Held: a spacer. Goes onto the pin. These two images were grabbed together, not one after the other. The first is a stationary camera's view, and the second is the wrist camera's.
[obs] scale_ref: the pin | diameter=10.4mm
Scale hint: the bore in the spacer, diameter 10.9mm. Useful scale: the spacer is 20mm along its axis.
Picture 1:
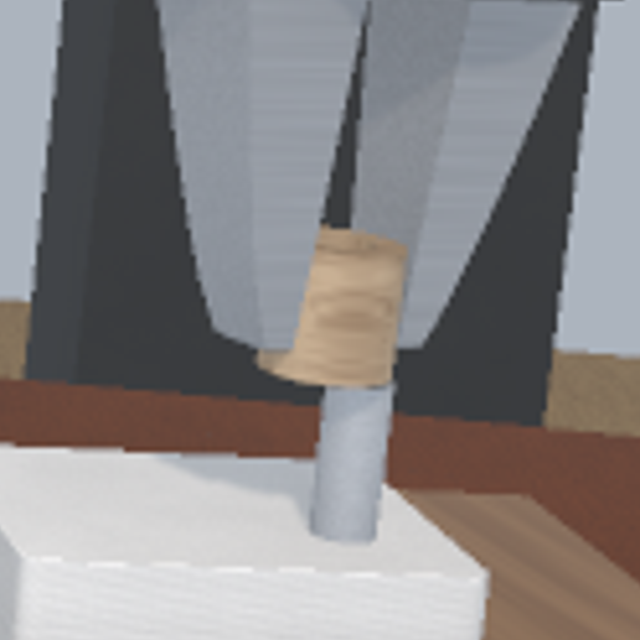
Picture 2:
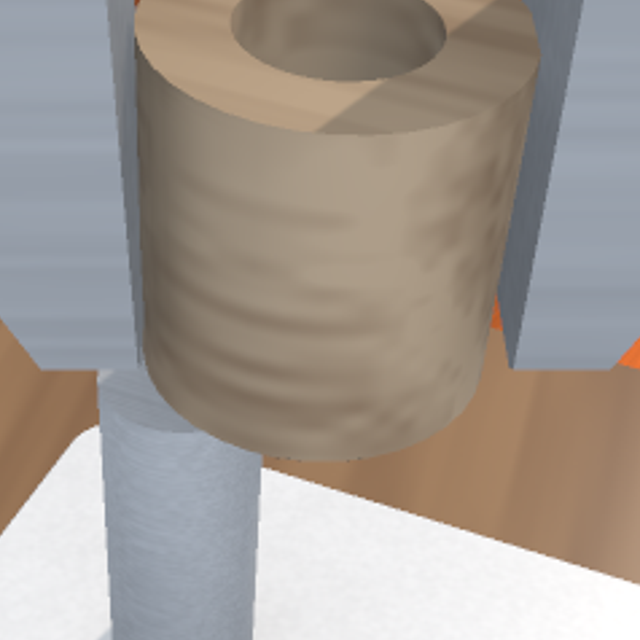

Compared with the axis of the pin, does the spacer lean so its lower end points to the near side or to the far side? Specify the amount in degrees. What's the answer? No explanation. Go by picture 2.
0 degrees
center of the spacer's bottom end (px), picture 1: [323, 371]
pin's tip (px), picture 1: [360, 380]
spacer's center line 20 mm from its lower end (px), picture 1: [339, 241]
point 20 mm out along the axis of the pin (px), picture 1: [376, 252]
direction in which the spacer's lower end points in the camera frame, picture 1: [-0.09, 0.98, 0.17]
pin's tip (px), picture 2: [181, 377]
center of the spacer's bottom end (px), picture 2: [312, 351]
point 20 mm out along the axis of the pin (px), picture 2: [180, 62]
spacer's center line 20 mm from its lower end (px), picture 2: [338, 27]
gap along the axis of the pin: 2.0 mm
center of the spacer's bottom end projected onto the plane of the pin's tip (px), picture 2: [310, 378]
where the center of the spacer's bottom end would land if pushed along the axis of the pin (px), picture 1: [322, 384]
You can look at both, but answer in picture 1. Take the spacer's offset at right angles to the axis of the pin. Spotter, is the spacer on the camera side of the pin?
Yes
